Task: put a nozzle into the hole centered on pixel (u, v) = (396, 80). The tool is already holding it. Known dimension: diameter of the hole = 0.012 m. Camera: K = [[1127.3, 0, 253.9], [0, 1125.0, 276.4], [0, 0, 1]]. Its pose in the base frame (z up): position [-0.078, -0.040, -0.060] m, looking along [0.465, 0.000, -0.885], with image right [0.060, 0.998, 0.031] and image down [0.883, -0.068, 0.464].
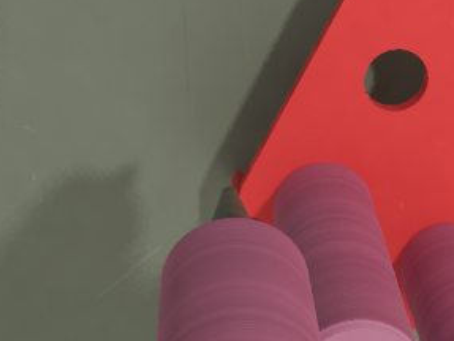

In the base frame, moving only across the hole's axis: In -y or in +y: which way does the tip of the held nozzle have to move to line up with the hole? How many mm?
+y, 31.8 mm
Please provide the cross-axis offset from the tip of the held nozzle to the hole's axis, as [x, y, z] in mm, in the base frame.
[-2.8, 31.8, 0.0]
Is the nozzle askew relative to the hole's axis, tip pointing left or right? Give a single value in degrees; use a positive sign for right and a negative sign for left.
-1
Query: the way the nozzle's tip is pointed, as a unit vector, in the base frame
[0.00, -0.01, -1.00]
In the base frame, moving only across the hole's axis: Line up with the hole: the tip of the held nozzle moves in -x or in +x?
-x
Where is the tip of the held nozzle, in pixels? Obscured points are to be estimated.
[229, 192]
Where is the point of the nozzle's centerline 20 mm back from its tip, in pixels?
[232, 249]
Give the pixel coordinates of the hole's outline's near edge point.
[390, 50]
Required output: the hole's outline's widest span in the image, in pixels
66 px
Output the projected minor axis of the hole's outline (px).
60 px
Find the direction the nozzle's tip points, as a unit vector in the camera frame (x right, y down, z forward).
[-0.04, -0.46, 0.89]
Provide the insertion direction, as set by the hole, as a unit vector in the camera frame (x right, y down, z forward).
[-0.03, -0.46, 0.89]
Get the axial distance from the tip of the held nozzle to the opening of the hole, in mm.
40.6 mm
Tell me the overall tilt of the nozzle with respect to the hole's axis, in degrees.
1°
